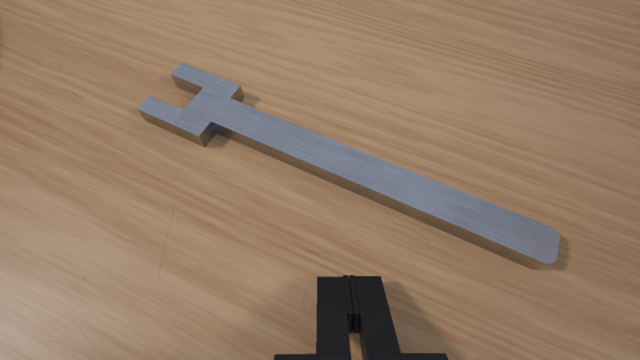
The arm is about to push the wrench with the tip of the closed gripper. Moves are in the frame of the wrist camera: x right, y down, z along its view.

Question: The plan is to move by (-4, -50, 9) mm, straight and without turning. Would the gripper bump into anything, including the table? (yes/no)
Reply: no
